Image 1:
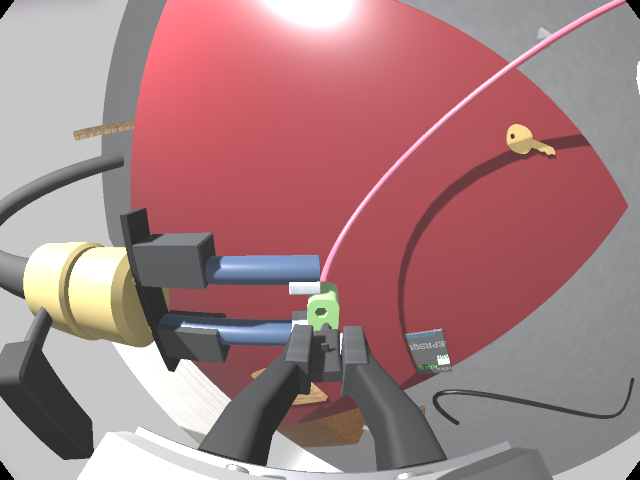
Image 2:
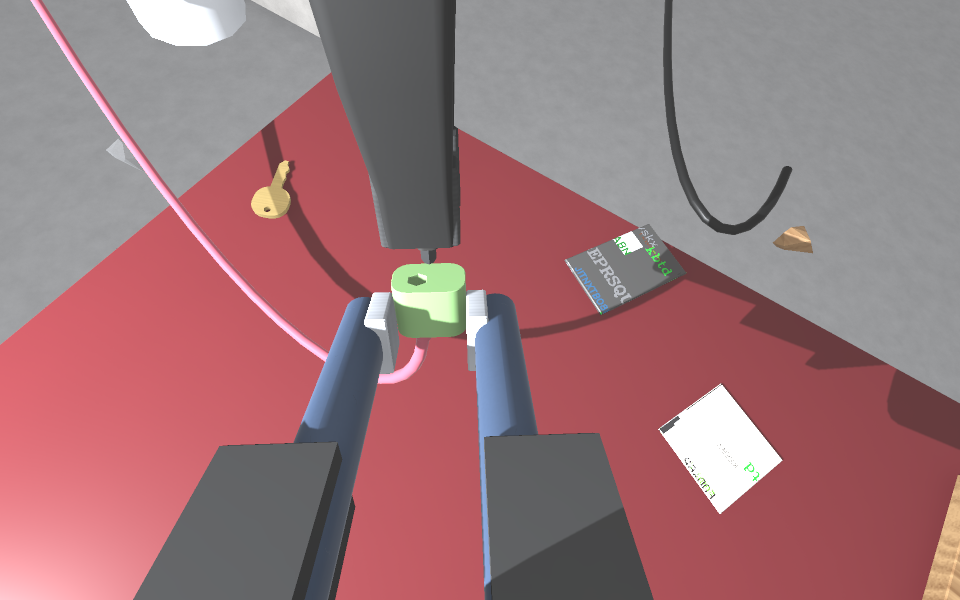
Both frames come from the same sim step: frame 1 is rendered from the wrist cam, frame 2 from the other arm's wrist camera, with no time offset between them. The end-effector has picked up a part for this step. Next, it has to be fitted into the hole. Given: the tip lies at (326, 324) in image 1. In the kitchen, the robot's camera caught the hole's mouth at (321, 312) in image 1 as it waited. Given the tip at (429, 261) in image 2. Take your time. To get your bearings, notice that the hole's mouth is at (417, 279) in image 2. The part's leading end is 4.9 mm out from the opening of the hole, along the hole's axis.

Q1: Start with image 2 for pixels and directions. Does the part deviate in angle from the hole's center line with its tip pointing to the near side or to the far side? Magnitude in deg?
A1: 0 degrees
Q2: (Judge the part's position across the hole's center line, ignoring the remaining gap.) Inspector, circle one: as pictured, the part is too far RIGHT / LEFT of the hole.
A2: Right
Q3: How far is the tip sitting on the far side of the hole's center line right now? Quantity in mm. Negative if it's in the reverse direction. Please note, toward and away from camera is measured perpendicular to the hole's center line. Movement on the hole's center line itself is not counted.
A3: 2
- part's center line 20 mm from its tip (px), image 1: (326, 353)
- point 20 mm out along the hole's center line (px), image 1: (320, 338)
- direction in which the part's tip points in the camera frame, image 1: [0.01, -0.30, 0.95]
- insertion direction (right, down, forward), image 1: [0.01, -0.30, 0.95]
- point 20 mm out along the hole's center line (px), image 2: (410, 222)
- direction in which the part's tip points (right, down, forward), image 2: [0.01, 0.79, 0.62]
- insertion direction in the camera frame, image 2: [0.01, 0.79, 0.62]
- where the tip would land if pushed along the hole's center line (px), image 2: (430, 274)
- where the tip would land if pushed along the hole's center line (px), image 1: (326, 319)
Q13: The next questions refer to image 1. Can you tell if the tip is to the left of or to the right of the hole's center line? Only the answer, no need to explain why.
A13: right
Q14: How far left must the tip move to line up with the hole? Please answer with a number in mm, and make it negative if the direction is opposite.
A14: 2
